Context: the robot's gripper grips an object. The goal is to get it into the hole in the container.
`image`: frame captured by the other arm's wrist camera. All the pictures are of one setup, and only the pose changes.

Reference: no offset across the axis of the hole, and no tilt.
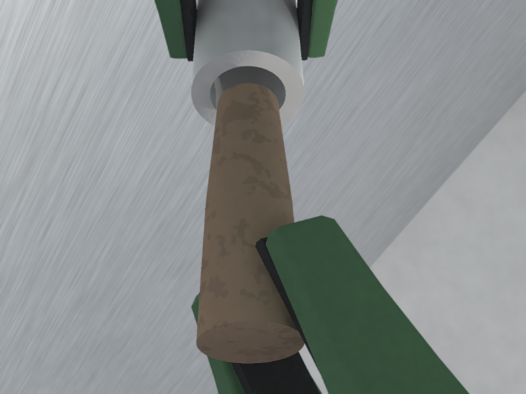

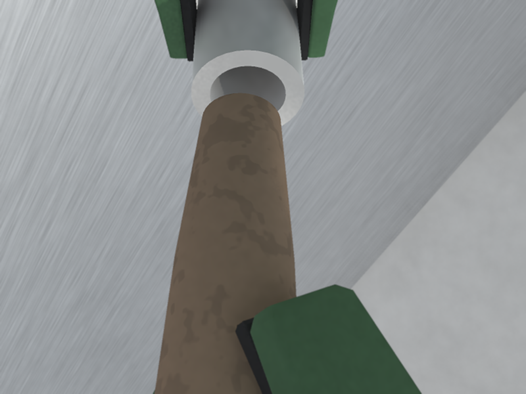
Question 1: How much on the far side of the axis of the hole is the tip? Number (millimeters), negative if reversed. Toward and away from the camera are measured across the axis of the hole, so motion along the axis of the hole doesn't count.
-14.3
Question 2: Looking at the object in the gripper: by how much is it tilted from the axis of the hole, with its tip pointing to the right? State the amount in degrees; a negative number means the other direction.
2

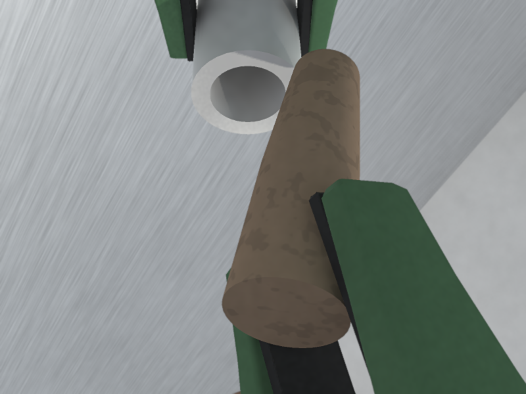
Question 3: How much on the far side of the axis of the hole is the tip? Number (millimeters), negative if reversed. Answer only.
-7.8
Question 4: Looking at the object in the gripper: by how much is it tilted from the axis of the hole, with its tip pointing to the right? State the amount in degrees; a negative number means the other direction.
11

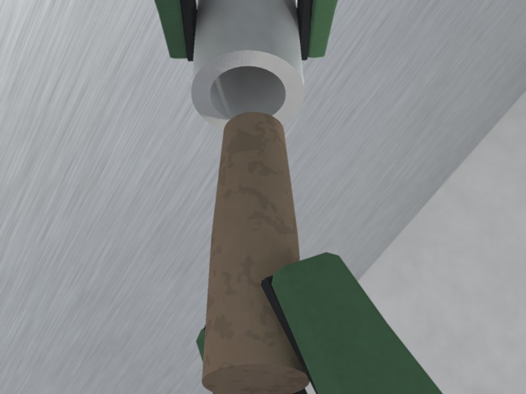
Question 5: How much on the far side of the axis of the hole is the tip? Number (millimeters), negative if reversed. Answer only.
2.6
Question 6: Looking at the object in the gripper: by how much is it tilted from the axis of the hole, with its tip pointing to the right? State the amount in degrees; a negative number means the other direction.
0

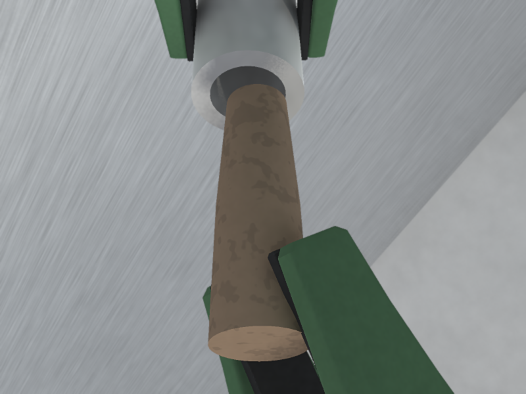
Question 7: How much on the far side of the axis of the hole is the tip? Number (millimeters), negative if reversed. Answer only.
0.9
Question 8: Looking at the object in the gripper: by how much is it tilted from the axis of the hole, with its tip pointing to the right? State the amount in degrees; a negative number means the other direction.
0

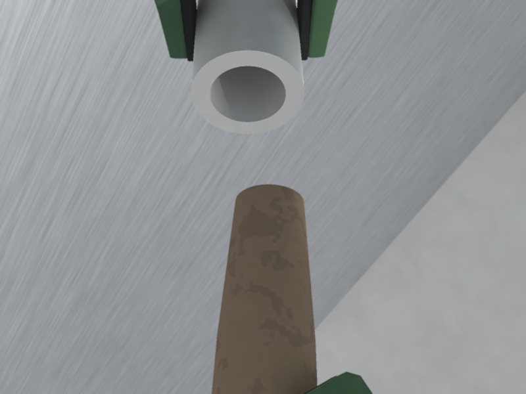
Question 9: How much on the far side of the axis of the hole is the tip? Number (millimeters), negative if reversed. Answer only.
0.6
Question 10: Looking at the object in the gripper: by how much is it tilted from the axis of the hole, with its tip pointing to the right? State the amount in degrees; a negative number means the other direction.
3

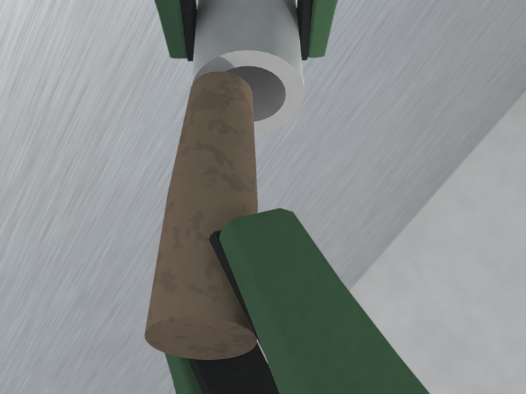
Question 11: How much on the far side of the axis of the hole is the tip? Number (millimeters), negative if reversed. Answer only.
-2.6
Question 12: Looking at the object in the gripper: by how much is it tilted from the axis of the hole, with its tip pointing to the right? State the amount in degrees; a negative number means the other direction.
2

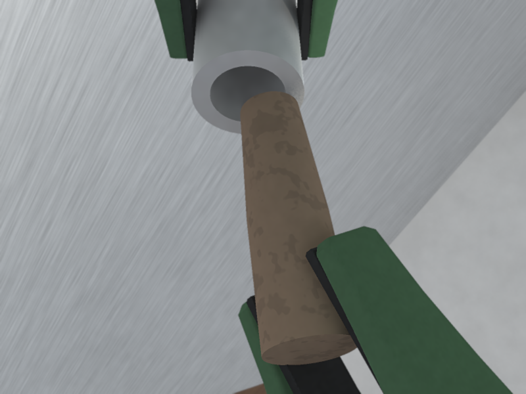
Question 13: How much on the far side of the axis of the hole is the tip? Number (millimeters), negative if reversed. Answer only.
2.4
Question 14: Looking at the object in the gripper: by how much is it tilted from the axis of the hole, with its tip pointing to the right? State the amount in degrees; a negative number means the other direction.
-6
